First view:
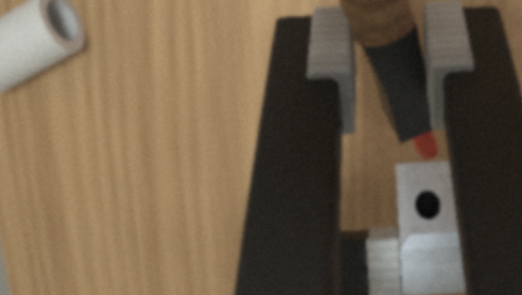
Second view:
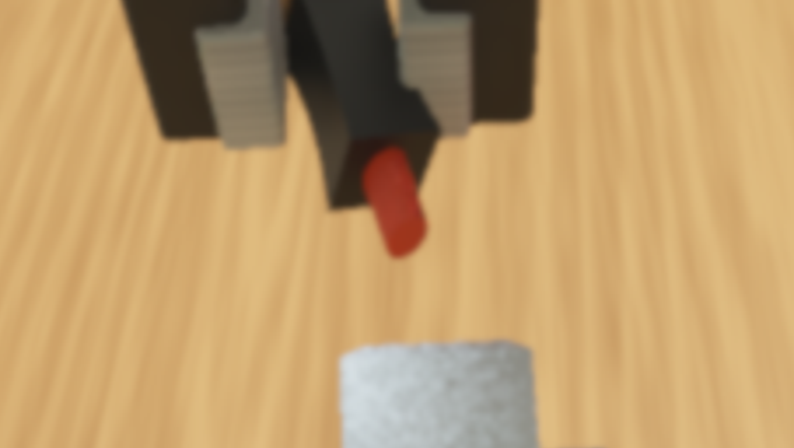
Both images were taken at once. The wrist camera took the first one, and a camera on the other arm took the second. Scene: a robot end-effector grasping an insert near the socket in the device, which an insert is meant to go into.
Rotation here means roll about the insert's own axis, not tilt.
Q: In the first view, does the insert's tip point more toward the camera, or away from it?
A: Away
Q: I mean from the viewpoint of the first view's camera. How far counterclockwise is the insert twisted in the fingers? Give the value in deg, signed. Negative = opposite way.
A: 15
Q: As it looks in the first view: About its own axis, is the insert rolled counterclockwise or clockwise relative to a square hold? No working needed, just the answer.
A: Counterclockwise
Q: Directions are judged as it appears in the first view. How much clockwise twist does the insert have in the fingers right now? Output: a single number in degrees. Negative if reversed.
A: -15
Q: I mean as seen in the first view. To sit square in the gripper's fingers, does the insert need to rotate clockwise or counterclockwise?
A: Clockwise
